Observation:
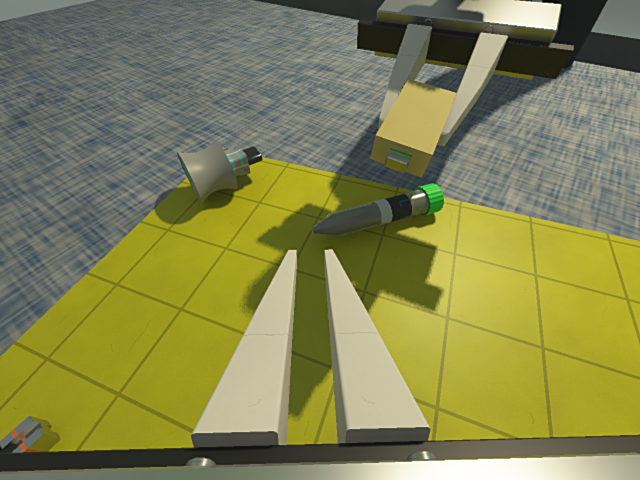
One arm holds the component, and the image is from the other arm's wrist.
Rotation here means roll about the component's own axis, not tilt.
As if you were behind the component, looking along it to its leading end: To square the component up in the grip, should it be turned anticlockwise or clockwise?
clockwise
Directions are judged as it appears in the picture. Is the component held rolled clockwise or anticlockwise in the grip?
clockwise
